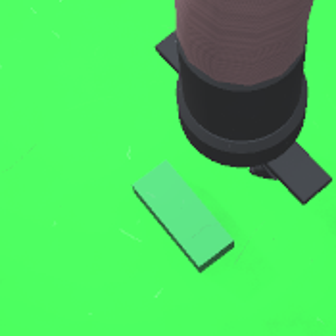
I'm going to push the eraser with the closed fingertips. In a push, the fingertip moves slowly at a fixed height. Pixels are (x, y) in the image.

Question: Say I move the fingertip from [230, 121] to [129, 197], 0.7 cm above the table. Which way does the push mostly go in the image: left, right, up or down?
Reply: left

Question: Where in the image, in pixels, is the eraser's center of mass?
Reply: [183, 216]

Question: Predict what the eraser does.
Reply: It slides, and turns counterclockwise by about 50° (seen from above).
